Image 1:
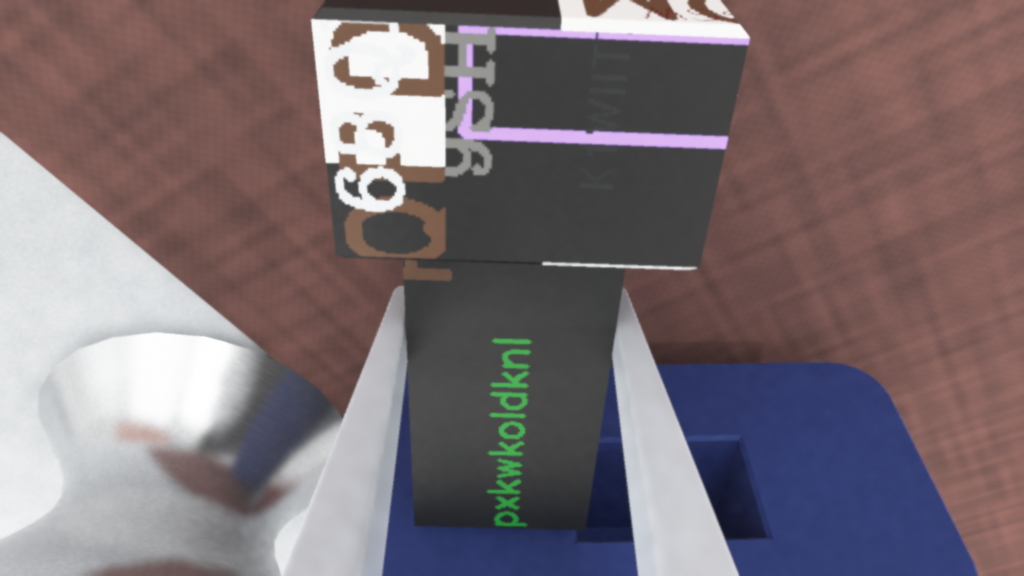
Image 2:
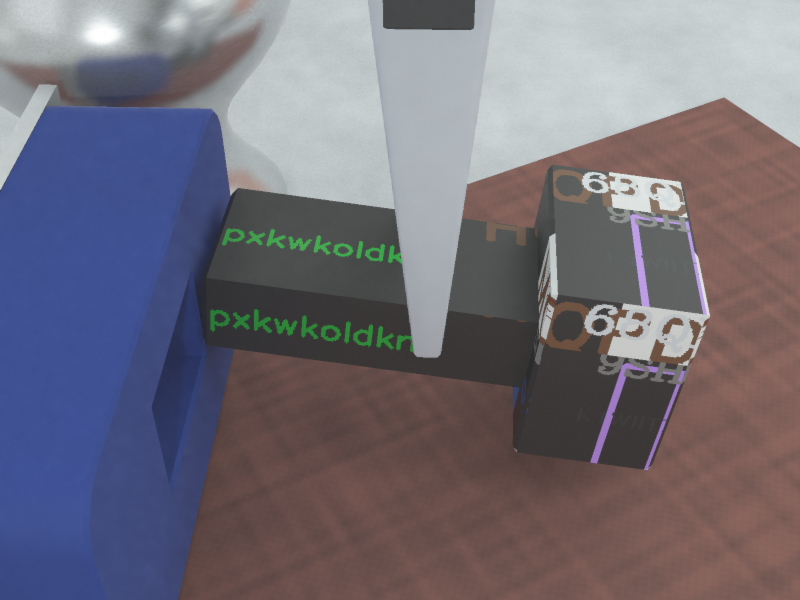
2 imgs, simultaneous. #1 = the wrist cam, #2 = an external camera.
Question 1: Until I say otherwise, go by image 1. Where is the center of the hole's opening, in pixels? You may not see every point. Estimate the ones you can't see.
[662, 485]
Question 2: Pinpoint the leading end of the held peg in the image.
[500, 493]
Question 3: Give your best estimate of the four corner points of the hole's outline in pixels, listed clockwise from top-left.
[568, 441], [738, 438], [768, 535], [577, 539]
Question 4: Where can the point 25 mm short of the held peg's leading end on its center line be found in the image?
[505, 401]
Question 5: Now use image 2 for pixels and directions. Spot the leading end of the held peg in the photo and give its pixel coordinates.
[217, 263]
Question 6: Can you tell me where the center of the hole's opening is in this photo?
[182, 378]
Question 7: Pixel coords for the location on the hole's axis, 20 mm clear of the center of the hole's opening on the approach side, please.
[282, 381]
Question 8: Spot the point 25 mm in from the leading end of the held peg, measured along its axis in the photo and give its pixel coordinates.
[330, 279]
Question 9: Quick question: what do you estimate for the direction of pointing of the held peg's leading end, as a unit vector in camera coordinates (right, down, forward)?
[-0.99, -0.13, 0.00]
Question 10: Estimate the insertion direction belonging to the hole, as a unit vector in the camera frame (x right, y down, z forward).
[-1.00, -0.02, 0.04]
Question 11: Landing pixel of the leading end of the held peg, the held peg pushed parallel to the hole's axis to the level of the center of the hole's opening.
[209, 263]
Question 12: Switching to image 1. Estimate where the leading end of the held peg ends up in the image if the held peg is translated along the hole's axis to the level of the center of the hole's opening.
[500, 497]
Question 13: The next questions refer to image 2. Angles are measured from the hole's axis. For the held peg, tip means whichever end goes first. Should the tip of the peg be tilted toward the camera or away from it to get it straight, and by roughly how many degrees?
Away from the camera, 2.4°
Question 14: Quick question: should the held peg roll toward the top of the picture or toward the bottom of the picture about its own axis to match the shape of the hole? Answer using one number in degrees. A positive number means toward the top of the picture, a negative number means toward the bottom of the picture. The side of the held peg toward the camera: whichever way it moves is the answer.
-1.2
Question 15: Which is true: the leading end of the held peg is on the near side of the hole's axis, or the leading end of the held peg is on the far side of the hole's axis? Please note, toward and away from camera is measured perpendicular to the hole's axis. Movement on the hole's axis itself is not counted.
Far side
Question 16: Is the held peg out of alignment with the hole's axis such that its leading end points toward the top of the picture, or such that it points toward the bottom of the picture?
Up
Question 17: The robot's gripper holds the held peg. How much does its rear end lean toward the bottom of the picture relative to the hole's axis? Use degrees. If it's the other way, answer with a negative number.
6.4
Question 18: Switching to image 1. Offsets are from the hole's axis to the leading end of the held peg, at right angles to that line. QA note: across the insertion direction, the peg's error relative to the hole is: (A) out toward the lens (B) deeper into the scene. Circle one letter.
A
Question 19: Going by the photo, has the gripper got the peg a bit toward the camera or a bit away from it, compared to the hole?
A bit toward the camera, 8.1 mm.
